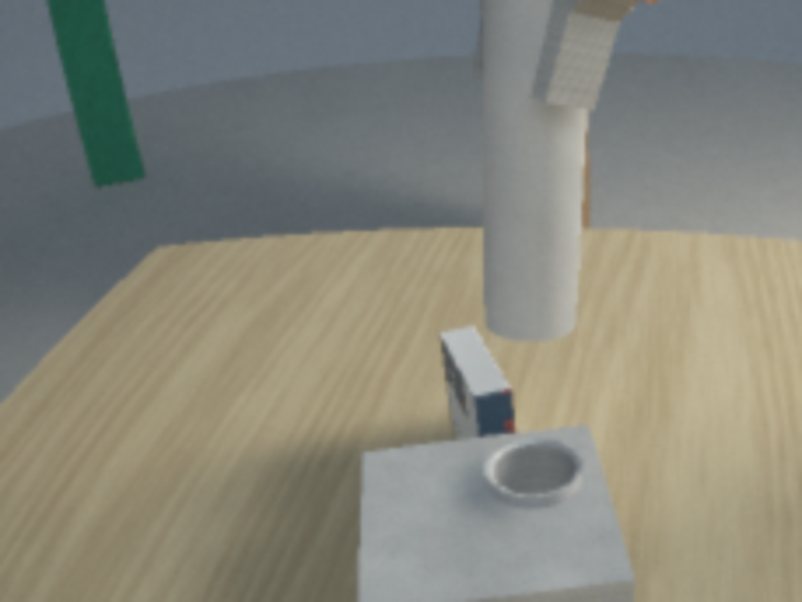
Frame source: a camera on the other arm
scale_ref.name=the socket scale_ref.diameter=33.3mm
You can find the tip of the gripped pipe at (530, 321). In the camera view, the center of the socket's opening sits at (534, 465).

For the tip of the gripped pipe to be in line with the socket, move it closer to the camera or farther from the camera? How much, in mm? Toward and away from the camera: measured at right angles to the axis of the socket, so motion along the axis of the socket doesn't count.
Can't tell exactly from this view: somewhere between 11 mm closer and 0 mm. A closer look or another angle would help.
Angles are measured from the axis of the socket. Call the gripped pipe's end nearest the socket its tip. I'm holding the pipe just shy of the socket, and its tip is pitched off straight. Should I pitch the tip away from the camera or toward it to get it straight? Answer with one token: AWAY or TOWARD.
AWAY
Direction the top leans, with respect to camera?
Away from the camera.
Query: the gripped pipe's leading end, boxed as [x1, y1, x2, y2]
[484, 302, 575, 341]
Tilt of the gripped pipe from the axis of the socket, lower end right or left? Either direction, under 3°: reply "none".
Left
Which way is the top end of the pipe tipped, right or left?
It's tipped right.
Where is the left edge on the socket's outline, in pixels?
(492, 468)
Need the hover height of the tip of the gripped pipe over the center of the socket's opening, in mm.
64
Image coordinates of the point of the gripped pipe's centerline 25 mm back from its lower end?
(531, 257)
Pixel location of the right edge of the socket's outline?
(575, 463)
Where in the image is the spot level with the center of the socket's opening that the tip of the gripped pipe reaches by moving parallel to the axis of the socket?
(538, 460)
